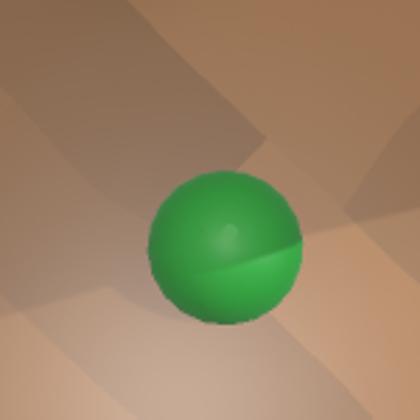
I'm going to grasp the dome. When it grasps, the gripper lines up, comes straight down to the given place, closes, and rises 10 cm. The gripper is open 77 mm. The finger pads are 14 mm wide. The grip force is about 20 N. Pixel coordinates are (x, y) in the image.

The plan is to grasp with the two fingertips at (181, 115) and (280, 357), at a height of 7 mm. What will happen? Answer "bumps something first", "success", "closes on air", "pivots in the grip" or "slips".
success
